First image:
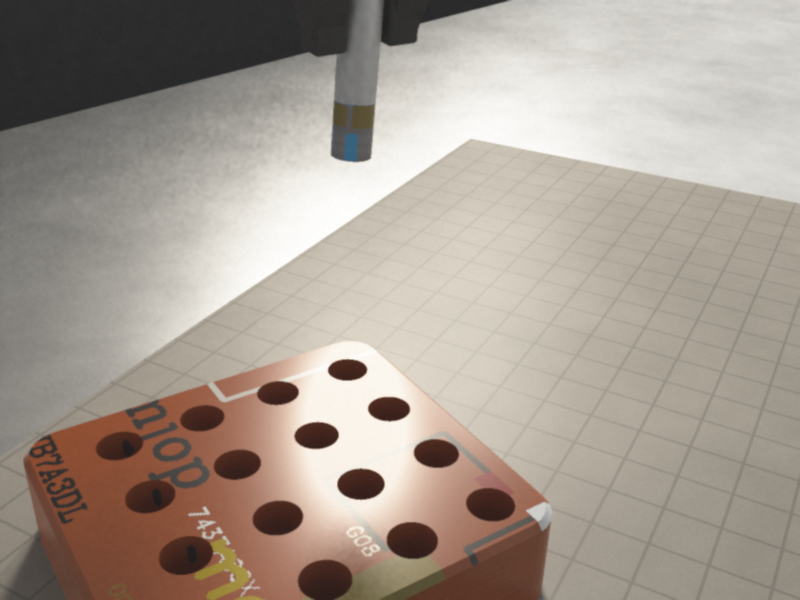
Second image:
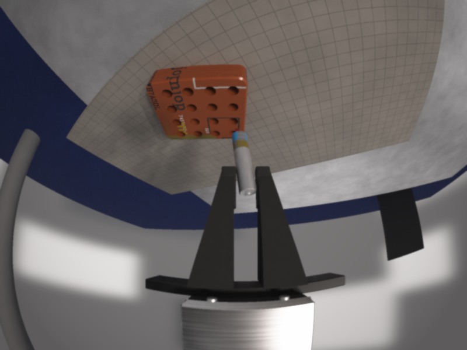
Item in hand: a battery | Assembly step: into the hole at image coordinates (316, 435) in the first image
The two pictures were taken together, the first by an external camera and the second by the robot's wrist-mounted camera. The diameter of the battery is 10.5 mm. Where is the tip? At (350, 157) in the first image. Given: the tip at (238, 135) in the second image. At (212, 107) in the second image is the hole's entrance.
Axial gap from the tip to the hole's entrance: 59.5 mm
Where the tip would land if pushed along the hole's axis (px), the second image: (238, 85)
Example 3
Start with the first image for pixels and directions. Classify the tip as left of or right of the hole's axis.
Right
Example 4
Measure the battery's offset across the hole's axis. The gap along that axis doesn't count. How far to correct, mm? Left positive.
9.6 mm
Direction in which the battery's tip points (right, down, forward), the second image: [-0.12, -0.86, 0.50]
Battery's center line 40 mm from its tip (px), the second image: (247, 186)
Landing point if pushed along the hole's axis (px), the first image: (351, 353)
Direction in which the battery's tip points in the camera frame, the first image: [-0.09, 0.92, 0.39]
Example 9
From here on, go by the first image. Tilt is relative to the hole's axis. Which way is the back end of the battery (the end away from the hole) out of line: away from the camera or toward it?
Away from the camera
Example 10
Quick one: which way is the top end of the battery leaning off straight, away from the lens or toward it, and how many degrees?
Away from the lens, 5.9°
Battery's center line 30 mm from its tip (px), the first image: (359, 36)
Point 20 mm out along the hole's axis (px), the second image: (210, 121)
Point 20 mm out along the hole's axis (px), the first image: (314, 368)
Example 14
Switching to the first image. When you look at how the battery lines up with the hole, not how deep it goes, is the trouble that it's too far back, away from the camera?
Yes
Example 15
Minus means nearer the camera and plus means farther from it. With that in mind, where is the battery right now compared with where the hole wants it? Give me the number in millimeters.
+37.4 mm
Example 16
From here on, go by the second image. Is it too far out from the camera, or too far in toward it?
Too far in toward the camera, 30.3 mm.
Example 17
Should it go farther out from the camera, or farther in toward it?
Farther out from the camera, 30.3 mm.
